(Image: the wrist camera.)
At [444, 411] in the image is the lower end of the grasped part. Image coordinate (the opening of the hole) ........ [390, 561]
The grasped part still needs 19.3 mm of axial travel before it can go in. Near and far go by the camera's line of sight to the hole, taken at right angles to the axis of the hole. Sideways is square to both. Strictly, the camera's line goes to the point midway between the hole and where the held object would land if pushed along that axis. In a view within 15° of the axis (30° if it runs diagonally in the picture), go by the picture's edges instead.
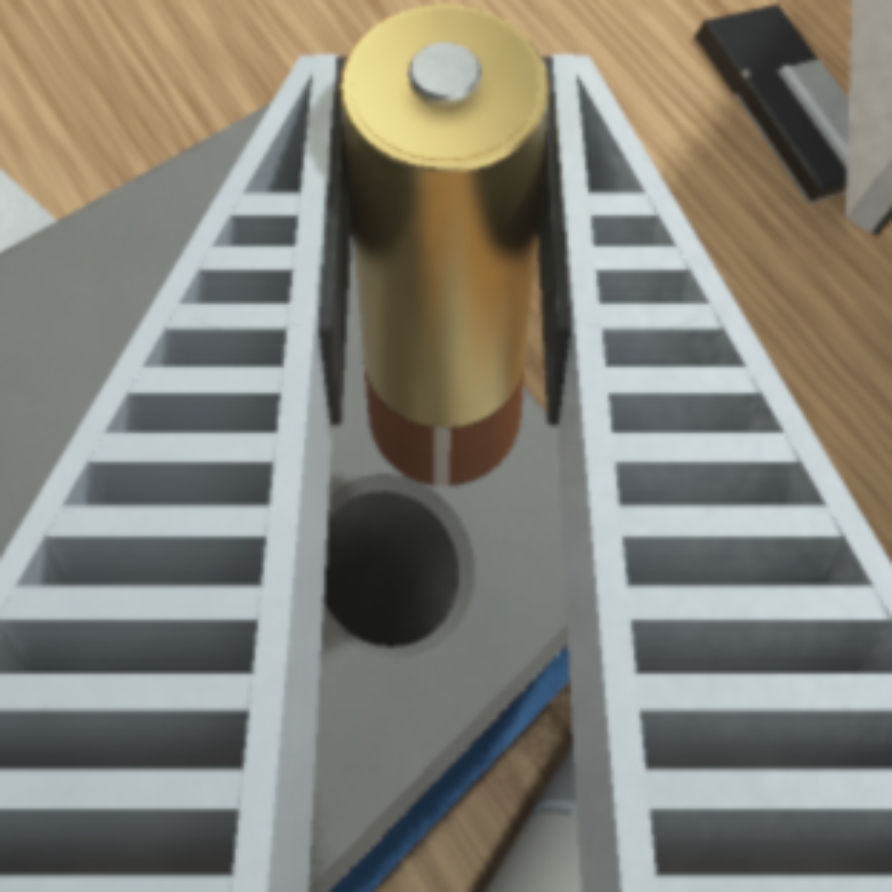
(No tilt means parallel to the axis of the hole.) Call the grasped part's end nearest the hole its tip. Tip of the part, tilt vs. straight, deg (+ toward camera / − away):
-8°

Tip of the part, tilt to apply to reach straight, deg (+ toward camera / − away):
8°

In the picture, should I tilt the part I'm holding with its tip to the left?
Yes

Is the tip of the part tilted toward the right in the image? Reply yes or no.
yes

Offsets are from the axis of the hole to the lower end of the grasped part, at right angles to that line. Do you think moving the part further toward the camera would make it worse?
No

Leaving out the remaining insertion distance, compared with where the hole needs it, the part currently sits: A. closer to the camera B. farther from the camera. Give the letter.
B
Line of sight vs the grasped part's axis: 25 degrees
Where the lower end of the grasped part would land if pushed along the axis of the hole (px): [394, 495]
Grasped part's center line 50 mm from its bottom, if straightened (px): [633, 89]
